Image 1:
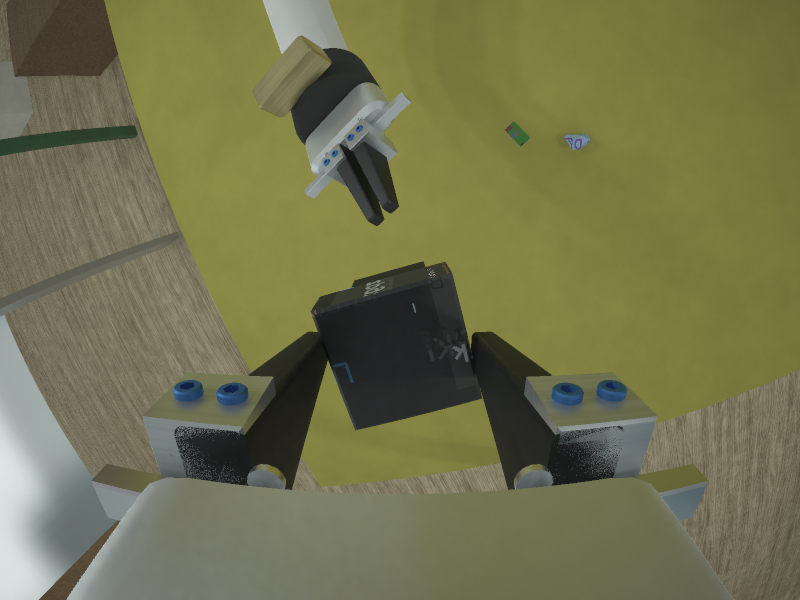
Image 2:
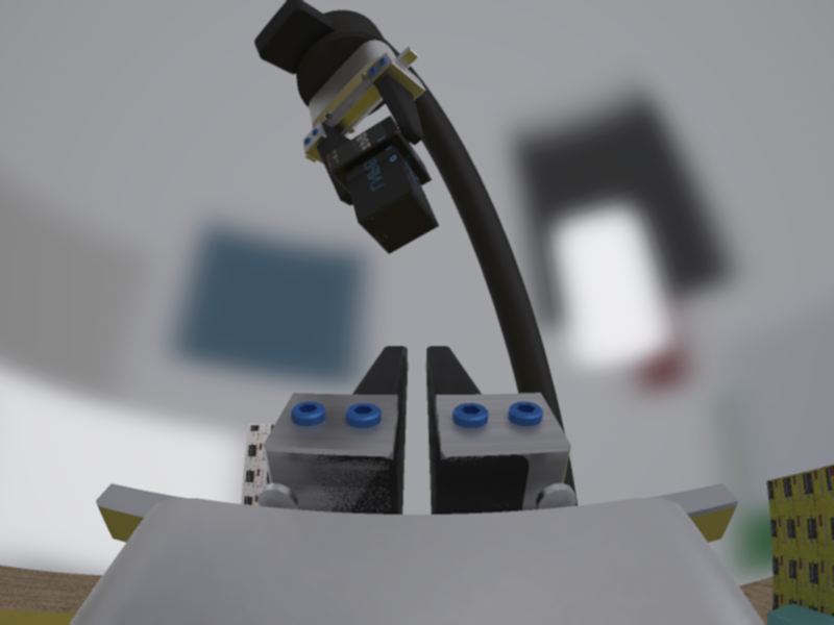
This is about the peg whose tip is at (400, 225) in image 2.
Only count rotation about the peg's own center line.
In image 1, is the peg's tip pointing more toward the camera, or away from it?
Away
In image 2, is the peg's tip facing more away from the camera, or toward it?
Toward
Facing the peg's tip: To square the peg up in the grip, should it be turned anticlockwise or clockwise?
Anticlockwise
